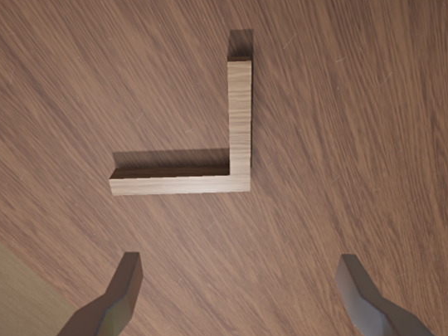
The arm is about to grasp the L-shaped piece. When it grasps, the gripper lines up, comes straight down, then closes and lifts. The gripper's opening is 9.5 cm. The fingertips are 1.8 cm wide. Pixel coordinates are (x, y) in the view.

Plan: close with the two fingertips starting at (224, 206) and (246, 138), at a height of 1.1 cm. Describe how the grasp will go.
A finger hits the L-shaped piece on the way in.
